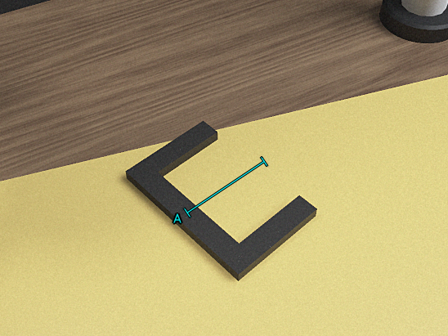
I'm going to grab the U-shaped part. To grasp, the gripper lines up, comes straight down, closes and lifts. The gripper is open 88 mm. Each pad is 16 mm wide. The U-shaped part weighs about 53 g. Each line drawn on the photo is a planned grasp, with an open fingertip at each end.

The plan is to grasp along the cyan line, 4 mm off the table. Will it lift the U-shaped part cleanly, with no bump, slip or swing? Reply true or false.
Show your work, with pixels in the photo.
Open fingertips: [187, 212] and [264, 161]
Way in: a finger hits the U-shaped part at [180, 203].
Answer: false
